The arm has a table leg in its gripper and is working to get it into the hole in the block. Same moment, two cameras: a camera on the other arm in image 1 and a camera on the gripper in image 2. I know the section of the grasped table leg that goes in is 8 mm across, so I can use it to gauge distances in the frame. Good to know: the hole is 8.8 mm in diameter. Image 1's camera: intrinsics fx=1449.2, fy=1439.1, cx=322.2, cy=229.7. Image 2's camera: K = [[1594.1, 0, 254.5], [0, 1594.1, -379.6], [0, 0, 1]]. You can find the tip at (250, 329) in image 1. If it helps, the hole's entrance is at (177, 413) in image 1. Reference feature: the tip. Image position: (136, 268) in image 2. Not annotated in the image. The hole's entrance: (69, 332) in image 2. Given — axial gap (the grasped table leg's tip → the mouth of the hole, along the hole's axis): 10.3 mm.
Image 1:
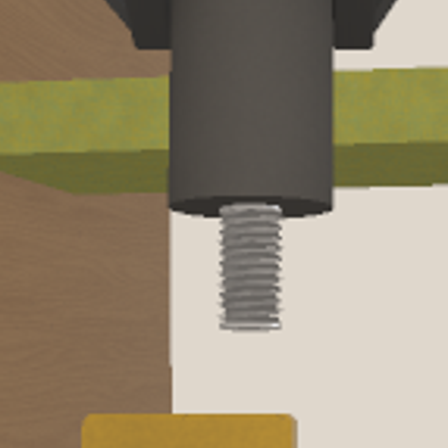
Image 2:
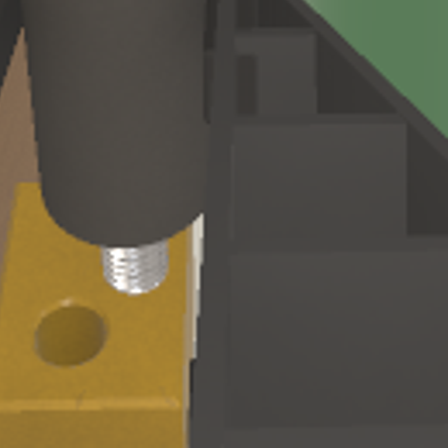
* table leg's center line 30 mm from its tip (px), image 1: (251, 88)
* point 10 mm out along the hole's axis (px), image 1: (178, 331)
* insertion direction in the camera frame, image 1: [0.00, 0.99, -0.13]
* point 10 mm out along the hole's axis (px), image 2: (63, 274)
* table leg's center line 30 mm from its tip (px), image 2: (121, 78)
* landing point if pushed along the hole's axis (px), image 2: (140, 327)
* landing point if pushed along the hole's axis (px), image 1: (249, 413)
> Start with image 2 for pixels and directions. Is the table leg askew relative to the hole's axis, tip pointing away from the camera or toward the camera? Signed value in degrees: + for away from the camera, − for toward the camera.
0
